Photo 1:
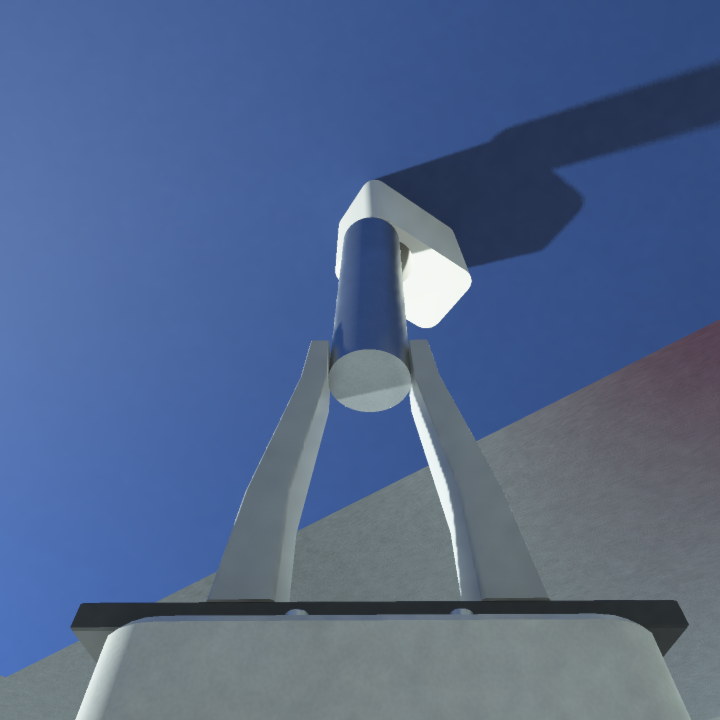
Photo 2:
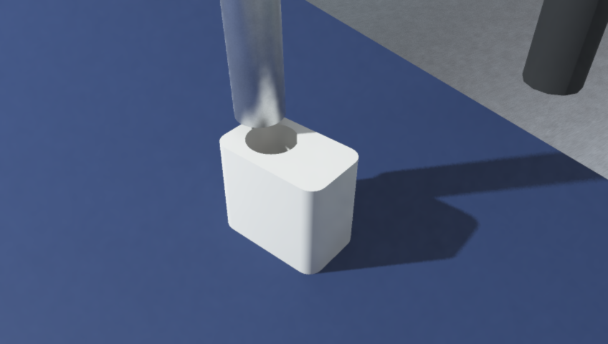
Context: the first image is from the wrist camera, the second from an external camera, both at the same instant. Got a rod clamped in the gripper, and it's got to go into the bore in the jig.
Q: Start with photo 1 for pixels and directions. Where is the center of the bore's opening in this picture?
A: (386, 264)
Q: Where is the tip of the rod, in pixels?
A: (371, 244)
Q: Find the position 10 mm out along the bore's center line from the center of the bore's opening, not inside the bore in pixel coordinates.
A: (387, 272)
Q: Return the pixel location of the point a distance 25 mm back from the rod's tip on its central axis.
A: (371, 266)
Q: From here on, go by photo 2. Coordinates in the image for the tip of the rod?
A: (260, 112)
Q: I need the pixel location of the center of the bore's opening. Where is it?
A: (271, 138)
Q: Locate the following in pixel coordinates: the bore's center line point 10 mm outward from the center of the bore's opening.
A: (271, 124)
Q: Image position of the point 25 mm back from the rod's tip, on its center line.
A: (257, 76)
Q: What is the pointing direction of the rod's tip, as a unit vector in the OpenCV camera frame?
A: [0.02, 0.76, 0.65]
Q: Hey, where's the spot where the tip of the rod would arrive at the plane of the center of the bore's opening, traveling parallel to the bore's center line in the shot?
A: (260, 122)
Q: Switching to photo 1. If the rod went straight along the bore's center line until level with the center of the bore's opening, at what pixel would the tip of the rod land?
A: (371, 238)
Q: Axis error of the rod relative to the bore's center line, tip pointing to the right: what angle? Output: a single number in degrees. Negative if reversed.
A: 2
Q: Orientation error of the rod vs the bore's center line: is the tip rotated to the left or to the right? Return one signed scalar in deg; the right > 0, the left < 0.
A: 2
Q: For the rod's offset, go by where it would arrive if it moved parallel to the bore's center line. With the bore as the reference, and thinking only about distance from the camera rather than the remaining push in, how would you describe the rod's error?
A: Closer to the camera than the target
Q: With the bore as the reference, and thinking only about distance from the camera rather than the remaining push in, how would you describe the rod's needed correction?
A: Further from the camera
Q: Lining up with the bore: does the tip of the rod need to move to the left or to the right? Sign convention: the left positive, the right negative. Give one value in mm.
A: -7.6
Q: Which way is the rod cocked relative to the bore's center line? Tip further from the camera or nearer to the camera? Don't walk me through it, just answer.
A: Nearer
